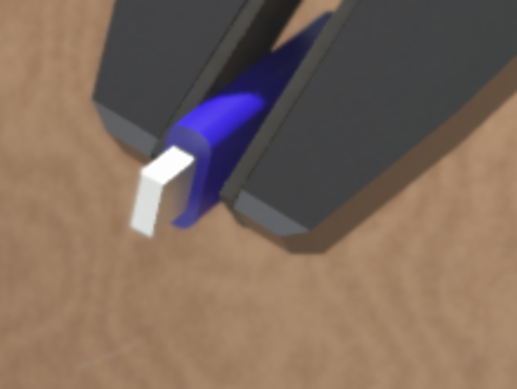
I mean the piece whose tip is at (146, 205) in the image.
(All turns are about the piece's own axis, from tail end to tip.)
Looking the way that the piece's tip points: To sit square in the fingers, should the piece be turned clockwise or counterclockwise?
counterclockwise
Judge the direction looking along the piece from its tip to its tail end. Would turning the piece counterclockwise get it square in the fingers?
no
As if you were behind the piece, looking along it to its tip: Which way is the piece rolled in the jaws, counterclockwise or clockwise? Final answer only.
clockwise
